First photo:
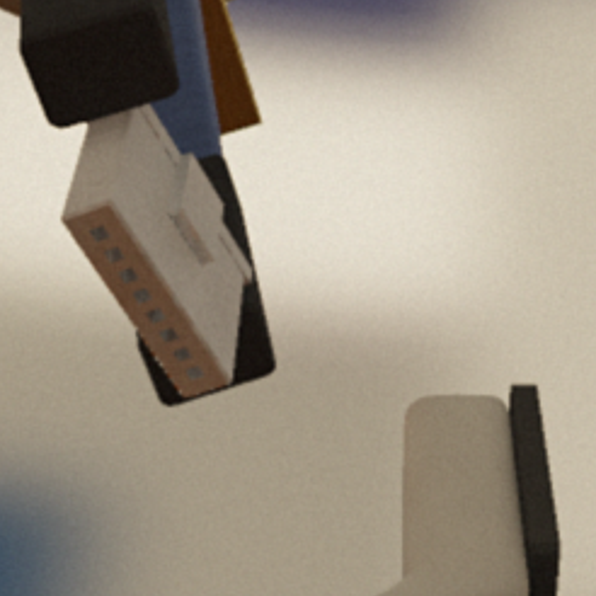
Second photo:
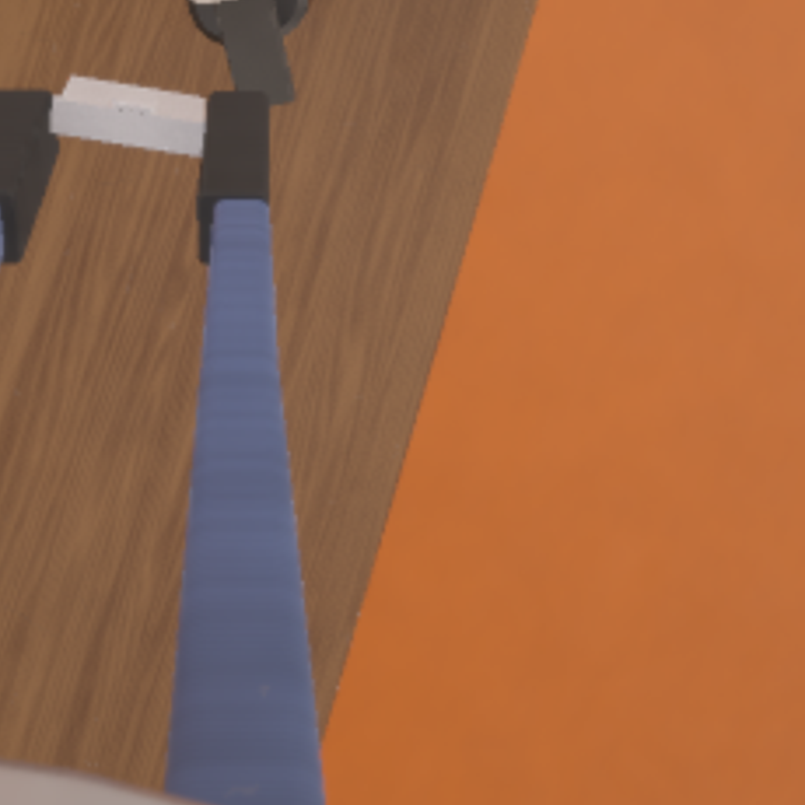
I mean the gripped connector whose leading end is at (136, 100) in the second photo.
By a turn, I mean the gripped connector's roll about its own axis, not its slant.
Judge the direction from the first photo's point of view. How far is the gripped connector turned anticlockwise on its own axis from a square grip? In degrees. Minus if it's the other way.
10
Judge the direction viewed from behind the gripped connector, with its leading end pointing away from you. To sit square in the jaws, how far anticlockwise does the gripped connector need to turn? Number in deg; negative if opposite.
10
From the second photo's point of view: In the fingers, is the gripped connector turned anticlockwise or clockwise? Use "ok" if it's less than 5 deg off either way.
Clockwise
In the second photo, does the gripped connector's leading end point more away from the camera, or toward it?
Away
